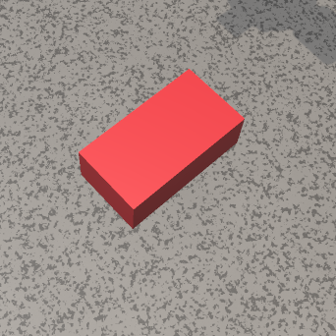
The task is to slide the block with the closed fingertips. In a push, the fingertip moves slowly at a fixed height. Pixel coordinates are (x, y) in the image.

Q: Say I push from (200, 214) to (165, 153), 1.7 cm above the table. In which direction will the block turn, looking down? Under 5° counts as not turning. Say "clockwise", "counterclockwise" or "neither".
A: neither
